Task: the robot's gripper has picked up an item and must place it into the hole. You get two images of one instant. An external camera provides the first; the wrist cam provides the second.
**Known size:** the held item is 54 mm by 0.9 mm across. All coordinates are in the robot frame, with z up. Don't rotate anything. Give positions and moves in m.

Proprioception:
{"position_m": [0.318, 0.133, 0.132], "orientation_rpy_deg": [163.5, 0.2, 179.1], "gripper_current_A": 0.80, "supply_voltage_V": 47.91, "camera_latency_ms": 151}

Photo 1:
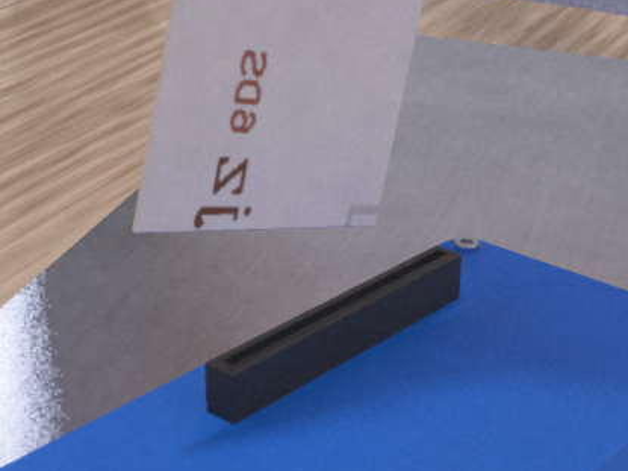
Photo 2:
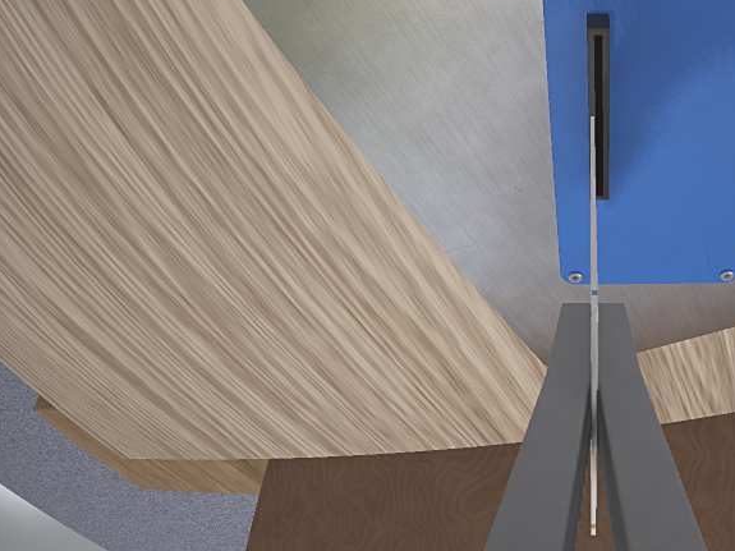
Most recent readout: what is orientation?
[163.5, 0.2, 179.1]
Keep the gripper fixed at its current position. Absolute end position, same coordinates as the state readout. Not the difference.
[0.318, 0.133, 0.132]
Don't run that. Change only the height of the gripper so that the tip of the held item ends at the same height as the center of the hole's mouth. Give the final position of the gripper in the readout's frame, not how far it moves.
[0.318, 0.133, 0.114]
